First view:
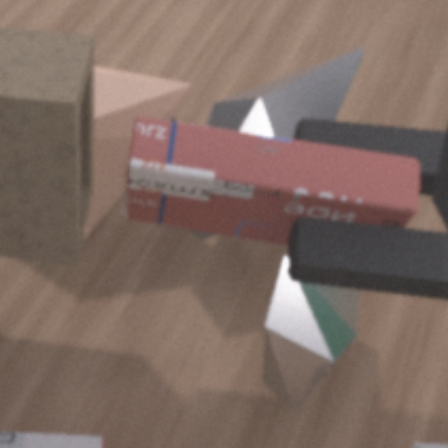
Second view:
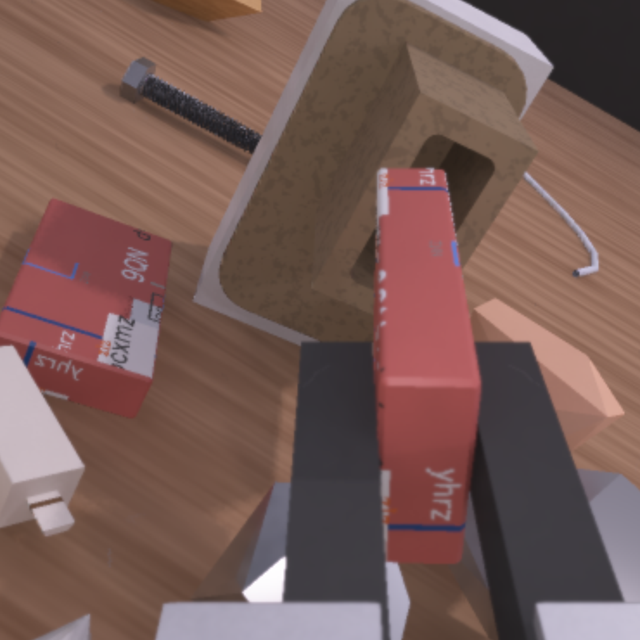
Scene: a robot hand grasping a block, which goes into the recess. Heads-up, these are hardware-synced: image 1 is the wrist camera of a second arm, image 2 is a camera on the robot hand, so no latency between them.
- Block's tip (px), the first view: [129, 169]
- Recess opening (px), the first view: [85, 151]
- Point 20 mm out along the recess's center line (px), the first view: [171, 160]
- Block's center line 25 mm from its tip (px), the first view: [238, 187]
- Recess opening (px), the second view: [420, 223]
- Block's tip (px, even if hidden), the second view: [407, 246]
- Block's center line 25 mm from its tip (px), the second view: [412, 322]
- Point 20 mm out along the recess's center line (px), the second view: [429, 270]
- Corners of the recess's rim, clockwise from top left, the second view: [431, 129], [499, 163], [410, 306], [346, 278]
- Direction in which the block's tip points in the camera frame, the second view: [0.03, -0.52, 0.85]
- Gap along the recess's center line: 10.6 mm
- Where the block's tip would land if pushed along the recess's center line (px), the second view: [403, 222]
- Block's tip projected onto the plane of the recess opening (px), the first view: [83, 164]

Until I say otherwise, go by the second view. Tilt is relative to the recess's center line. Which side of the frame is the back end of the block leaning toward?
Left

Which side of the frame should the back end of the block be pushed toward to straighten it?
Right

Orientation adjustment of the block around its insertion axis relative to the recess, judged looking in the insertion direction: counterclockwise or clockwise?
clockwise

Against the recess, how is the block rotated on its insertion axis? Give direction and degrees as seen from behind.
Anticlockwise 26.5°

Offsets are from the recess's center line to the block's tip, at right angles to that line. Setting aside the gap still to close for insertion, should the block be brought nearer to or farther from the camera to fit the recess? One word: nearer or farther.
farther

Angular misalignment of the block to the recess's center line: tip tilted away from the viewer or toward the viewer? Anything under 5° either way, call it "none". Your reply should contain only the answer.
none

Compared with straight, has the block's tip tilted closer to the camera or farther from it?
Closer to the camera.
